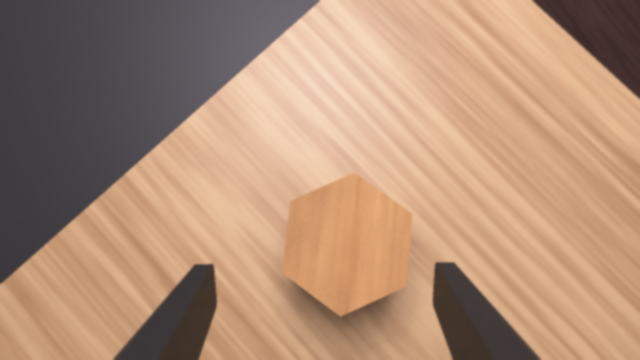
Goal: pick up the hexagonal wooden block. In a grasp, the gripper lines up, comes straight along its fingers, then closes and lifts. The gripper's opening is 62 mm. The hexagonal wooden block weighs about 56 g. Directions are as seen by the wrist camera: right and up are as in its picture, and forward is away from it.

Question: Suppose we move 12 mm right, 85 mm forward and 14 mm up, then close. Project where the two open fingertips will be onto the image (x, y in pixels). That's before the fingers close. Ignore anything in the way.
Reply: (282, 213) and (415, 212)

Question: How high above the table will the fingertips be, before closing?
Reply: 23 mm

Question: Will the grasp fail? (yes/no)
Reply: no
